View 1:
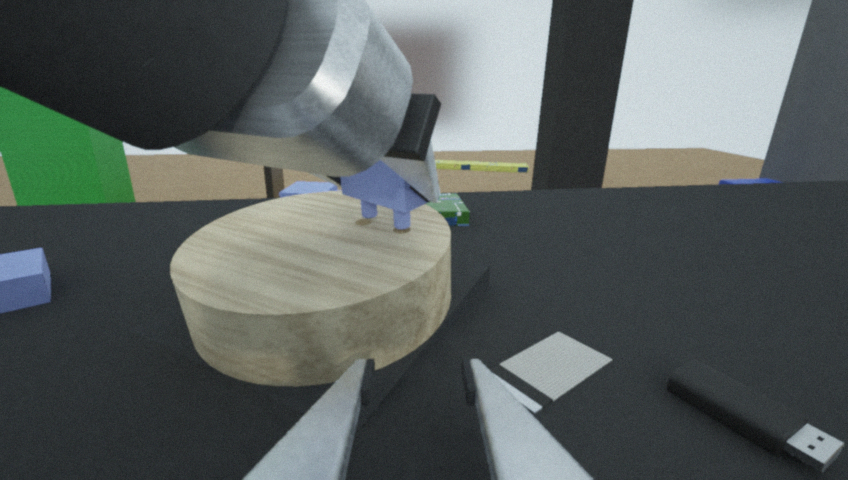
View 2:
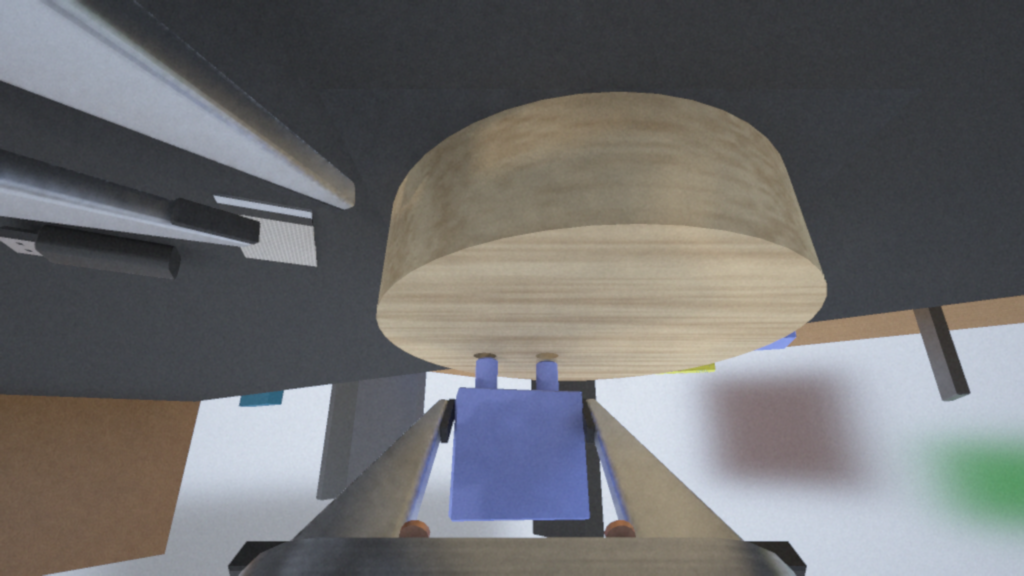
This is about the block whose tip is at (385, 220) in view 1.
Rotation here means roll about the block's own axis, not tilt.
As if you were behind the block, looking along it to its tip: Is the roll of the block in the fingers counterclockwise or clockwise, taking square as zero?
clockwise
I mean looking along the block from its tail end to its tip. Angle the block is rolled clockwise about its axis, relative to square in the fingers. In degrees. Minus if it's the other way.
11.1
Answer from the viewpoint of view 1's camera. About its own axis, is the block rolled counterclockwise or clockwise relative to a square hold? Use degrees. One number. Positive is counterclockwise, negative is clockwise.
-11.1
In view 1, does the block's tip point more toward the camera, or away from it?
away
